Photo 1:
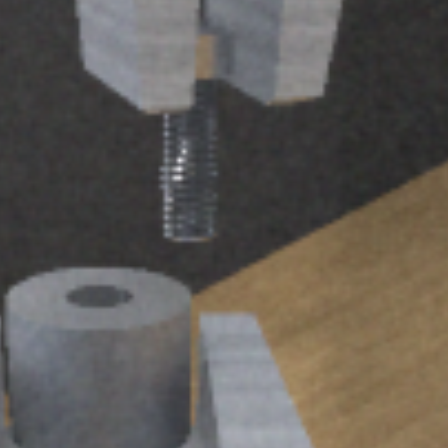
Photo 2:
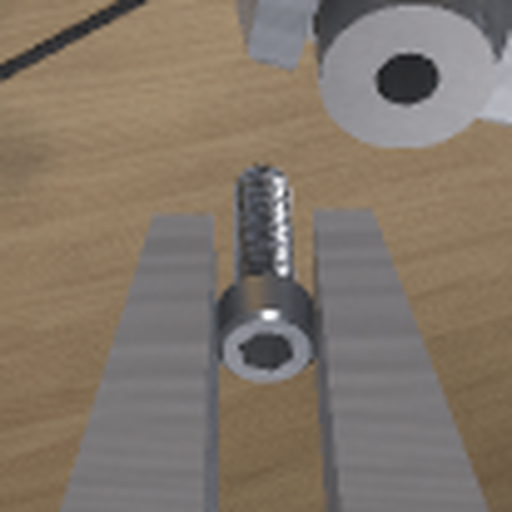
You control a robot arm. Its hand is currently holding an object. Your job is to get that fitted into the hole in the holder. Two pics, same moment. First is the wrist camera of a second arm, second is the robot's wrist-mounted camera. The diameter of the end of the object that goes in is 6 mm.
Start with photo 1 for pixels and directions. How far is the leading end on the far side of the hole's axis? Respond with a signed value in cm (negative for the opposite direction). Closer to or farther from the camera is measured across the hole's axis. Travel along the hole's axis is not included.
1.7
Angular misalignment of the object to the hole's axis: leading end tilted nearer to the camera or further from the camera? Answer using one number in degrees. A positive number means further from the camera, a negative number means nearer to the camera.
0
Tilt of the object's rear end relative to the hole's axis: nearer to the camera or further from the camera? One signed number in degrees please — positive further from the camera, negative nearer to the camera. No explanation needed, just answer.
0
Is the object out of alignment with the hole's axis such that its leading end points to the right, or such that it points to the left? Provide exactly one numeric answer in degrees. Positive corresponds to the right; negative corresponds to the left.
0
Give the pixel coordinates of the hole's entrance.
(98, 296)
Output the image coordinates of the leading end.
(189, 234)
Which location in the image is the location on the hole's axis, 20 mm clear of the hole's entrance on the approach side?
(96, 96)
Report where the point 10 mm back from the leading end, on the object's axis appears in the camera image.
(189, 148)
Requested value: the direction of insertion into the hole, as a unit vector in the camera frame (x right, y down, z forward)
[0.01, 0.98, 0.21]
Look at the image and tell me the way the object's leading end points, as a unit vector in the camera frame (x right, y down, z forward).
[0.01, 0.98, 0.21]
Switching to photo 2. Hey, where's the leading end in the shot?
(261, 185)
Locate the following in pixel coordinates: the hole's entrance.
(407, 79)
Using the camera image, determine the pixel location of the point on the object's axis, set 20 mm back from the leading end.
(265, 321)
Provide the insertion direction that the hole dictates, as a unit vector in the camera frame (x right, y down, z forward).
[-0.02, -0.53, 0.85]
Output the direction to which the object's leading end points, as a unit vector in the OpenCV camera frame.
[-0.02, -0.53, 0.85]
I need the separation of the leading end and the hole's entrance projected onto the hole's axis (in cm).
0.1 cm
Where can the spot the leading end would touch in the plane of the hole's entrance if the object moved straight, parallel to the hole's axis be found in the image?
(261, 178)
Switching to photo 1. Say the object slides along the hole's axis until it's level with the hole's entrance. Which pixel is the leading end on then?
(189, 243)
